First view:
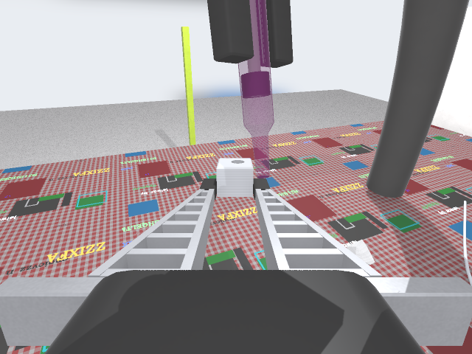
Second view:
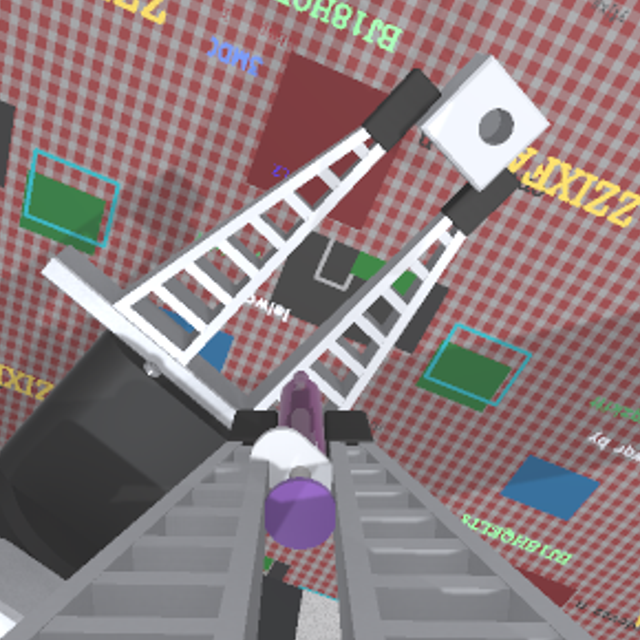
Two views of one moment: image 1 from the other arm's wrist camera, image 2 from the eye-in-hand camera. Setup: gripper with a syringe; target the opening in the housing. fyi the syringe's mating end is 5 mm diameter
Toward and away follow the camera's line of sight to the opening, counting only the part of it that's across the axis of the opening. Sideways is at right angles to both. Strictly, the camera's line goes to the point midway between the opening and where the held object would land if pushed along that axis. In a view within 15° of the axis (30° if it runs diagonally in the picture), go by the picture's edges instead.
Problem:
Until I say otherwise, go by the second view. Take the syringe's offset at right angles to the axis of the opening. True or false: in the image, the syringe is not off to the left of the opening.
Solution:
False

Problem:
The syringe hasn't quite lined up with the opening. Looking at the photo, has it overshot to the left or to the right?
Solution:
It has overshot to the left.

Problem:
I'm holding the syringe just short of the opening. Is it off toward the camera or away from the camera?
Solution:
It's off away from the camera.

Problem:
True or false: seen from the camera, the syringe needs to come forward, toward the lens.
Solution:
True

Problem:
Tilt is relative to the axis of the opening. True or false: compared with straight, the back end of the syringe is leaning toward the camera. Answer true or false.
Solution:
true

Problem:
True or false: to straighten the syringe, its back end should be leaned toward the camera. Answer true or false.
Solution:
false

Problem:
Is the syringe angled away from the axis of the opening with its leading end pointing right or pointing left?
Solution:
left

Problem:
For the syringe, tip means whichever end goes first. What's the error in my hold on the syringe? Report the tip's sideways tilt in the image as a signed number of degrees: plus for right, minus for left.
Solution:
-4°

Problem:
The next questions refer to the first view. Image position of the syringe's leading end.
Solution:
[263, 176]

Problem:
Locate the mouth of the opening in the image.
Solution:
[237, 161]

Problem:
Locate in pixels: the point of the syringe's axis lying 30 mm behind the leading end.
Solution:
[254, 74]

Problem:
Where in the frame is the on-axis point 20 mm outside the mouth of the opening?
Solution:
[237, 127]

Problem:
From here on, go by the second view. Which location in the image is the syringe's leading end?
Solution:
[300, 378]

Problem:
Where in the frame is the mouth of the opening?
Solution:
[496, 127]

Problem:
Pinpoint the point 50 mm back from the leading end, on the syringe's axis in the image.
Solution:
[300, 450]

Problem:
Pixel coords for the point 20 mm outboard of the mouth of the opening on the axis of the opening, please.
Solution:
[518, 137]

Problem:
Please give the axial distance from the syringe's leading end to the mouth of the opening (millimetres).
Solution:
14.9 mm

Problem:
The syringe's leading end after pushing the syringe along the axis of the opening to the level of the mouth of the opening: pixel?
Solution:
[301, 355]

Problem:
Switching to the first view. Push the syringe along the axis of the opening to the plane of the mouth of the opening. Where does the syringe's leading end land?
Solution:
[261, 219]

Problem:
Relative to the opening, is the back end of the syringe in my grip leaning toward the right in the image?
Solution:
No

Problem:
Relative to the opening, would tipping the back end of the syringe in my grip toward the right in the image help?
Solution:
Yes
